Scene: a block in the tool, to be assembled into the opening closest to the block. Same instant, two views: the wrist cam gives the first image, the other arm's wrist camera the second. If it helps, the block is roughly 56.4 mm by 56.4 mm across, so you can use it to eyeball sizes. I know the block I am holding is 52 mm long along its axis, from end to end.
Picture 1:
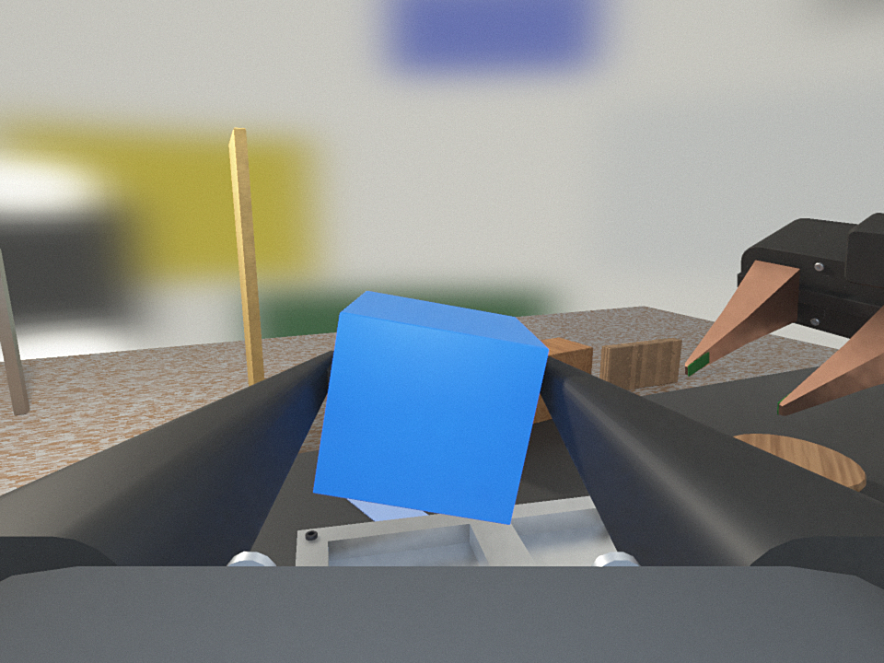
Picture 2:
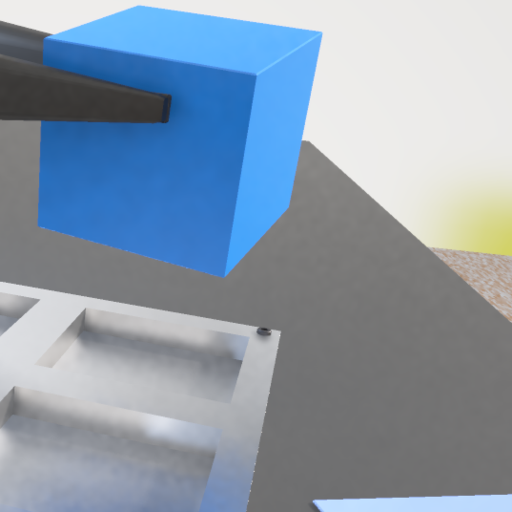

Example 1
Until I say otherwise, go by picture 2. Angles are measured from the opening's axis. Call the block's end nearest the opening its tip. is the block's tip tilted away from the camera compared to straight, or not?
yes
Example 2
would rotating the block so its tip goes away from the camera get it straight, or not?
no
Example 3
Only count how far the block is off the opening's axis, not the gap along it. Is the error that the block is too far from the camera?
No
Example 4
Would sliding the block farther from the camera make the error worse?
No
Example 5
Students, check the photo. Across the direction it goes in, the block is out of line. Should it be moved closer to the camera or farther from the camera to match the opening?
Farther
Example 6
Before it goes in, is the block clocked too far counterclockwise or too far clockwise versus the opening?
clockwise
